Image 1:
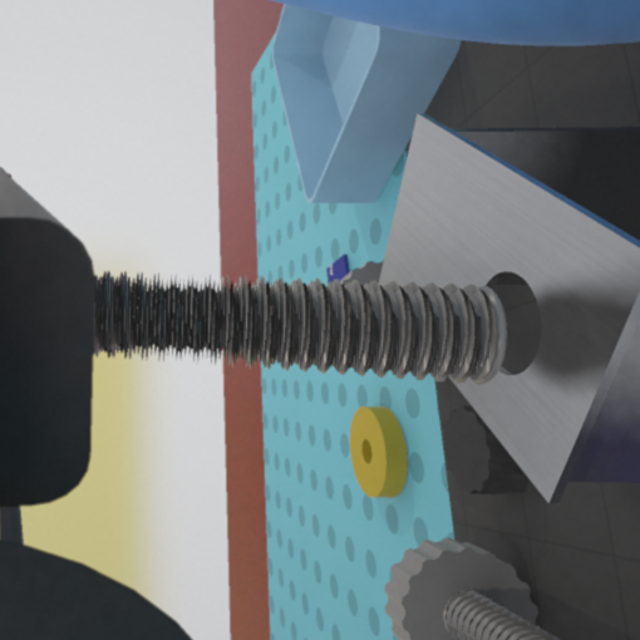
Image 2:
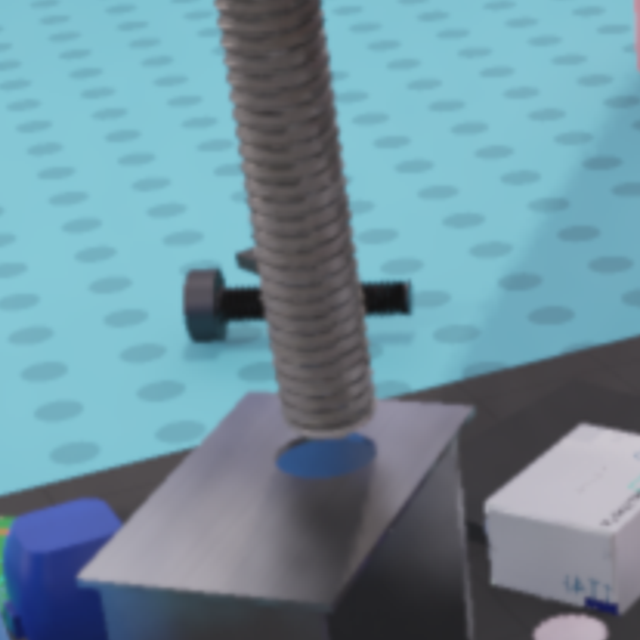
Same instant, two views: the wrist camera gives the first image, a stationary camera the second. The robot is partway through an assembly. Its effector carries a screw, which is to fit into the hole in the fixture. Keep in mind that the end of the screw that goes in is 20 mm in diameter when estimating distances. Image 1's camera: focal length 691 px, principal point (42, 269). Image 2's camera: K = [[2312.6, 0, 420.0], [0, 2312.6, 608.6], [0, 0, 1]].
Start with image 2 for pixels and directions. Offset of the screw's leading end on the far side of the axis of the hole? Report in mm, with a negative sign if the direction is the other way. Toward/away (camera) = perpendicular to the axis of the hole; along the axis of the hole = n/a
+5
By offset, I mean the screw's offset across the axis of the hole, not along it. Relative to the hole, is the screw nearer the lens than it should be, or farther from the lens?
Farther
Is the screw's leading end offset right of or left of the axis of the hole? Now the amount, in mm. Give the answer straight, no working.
Right, 2 mm
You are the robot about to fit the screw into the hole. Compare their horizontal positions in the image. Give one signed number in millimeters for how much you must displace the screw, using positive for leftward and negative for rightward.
+2 mm
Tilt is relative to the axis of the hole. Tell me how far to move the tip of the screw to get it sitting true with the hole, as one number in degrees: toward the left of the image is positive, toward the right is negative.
2°
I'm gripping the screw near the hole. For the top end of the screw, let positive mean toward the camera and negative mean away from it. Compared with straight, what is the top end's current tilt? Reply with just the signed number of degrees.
9
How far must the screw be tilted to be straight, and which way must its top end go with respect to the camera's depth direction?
9 degrees, top end away from the camera
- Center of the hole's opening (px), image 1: (506, 323)
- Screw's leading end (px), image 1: (486, 334)
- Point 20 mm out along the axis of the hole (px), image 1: (406, 322)
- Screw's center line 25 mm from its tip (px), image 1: (351, 327)
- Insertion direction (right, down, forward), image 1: [1.00, 0.00, -0.05]
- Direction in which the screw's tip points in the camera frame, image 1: [0.98, 0.04, -0.21]
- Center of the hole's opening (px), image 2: (325, 454)
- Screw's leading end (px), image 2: (329, 413)
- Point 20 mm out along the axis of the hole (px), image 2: (315, 363)
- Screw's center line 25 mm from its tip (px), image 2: (314, 308)
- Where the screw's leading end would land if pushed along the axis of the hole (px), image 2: (333, 443)
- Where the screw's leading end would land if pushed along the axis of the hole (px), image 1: (521, 334)
